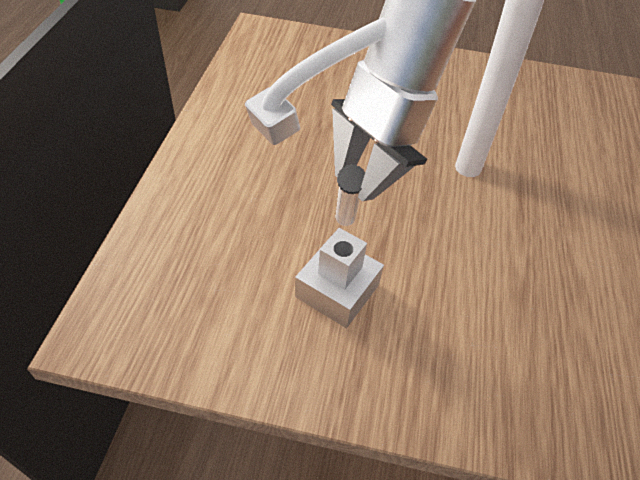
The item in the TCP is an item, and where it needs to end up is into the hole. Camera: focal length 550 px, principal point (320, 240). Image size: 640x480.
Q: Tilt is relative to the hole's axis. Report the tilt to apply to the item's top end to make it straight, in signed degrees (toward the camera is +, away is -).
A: -22°
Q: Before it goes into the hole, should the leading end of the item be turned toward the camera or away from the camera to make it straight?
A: toward
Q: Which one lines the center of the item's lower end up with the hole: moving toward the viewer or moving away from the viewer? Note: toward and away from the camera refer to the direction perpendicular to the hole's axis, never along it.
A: Away
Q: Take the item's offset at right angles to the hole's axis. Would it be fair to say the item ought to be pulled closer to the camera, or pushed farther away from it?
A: pushed
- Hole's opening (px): (343, 248)
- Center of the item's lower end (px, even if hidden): (345, 216)
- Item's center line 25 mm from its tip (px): (347, 208)
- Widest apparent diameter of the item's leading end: 18 px
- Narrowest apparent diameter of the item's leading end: 17 px
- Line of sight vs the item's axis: 20 degrees
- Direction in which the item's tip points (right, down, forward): [-0.01, 0.29, 0.96]
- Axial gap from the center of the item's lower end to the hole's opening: 59.3 mm
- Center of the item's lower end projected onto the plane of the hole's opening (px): (341, 251)
